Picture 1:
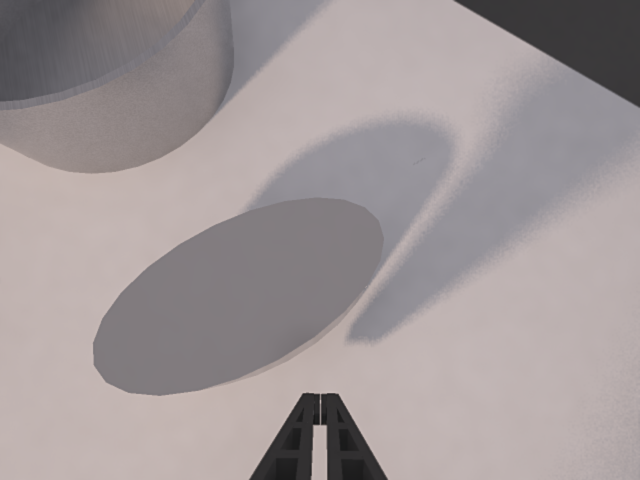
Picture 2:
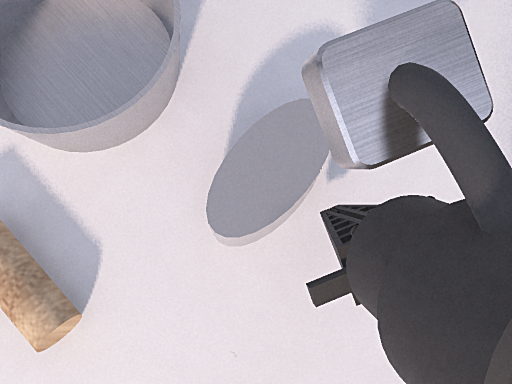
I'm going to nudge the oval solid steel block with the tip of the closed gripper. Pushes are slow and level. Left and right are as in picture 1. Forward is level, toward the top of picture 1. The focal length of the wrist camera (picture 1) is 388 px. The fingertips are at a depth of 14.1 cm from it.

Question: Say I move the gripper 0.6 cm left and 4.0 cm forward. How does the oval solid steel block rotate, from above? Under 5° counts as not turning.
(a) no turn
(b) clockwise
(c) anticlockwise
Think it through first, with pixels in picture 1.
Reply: The push goes from (320, 398) to (306, 289).
In picture 1, it goes mostly up.
The center of mass is at (253, 298).
The push's line passes right of the center of mass.
Pushing up, right of the center of mass, turns it counterclockwise.
Answer: c
